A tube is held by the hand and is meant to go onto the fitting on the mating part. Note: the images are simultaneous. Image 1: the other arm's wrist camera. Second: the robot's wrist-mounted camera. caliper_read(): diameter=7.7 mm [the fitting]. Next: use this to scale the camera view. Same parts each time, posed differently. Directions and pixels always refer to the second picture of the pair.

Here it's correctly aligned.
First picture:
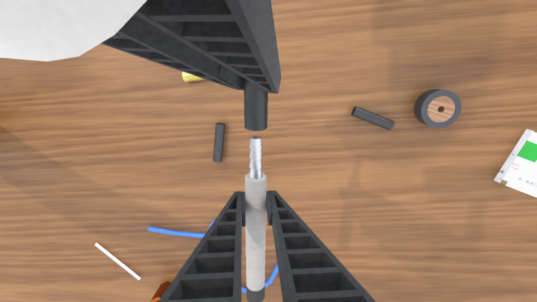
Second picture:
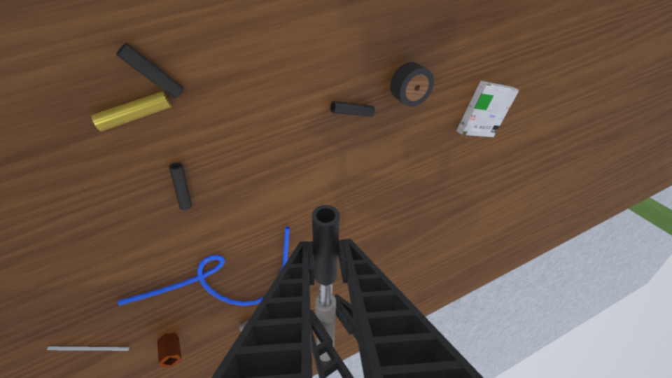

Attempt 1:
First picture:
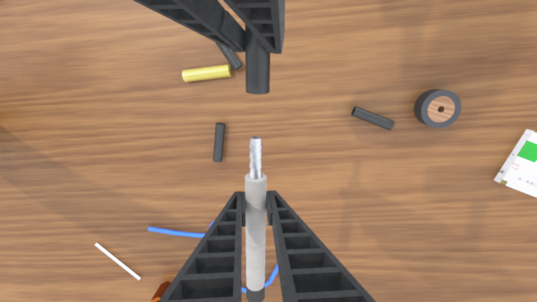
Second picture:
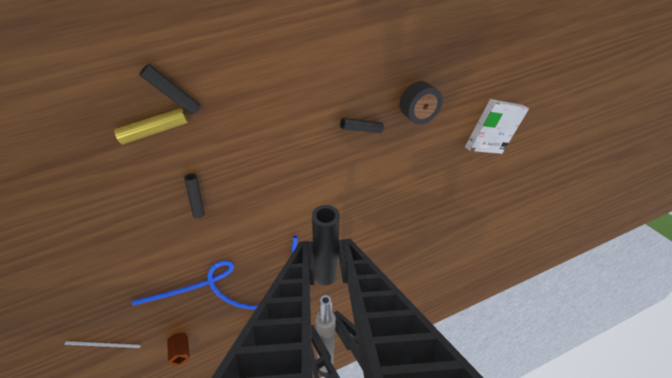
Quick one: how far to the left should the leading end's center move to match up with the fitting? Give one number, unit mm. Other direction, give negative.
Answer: 0.0
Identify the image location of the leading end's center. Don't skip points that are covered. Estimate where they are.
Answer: (325, 275)
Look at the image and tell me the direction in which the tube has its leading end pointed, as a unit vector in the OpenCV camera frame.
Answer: [-0.02, 0.70, 0.71]
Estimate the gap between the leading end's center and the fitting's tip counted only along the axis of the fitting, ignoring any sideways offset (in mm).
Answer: 23.2 mm

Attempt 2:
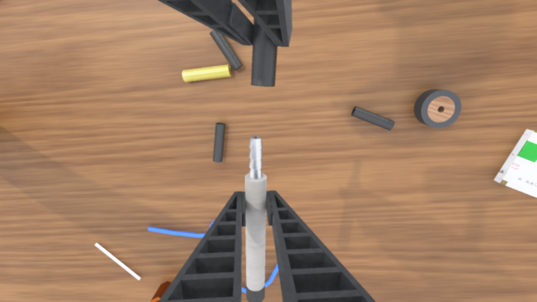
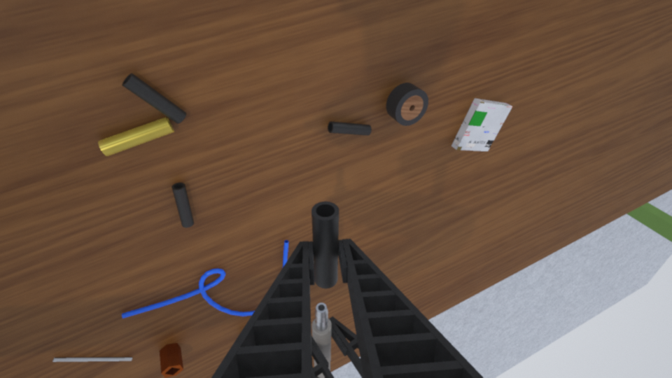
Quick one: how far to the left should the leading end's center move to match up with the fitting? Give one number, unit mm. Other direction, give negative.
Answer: 2.6
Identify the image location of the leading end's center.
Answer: (326, 279)
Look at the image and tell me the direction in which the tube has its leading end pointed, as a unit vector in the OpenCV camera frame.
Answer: [-0.01, 0.77, 0.64]
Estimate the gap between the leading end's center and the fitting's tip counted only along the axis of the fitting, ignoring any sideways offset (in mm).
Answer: 26.5 mm

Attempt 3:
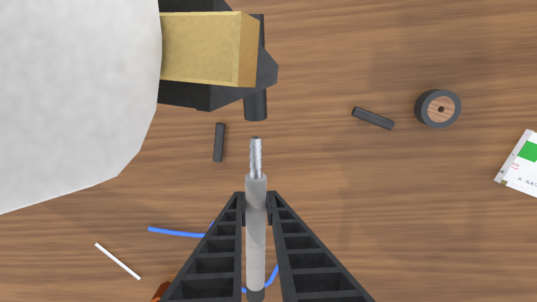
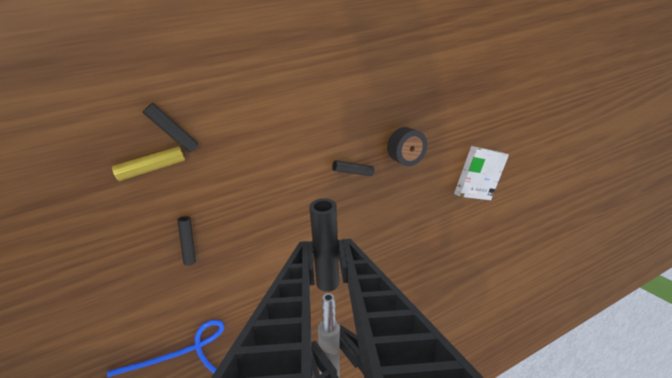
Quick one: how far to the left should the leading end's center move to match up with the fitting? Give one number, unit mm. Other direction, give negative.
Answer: -0.1
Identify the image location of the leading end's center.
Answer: (327, 282)
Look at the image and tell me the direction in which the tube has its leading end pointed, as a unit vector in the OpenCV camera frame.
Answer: [0.03, 0.84, 0.54]
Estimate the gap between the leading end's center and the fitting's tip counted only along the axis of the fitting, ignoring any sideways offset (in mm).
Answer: 10.3 mm

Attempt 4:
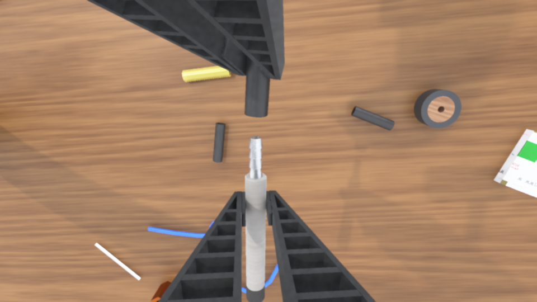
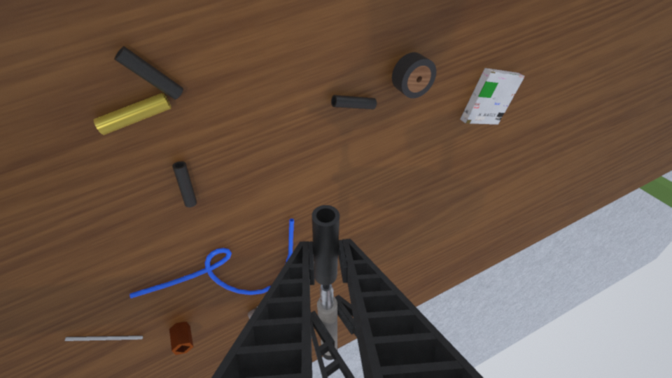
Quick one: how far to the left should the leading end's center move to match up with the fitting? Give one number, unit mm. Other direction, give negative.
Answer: 0.0
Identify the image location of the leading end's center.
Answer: (325, 275)
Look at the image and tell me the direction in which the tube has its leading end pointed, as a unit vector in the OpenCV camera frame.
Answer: [-0.02, 0.70, 0.71]
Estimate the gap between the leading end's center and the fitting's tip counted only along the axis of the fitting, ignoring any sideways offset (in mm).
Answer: 12.0 mm
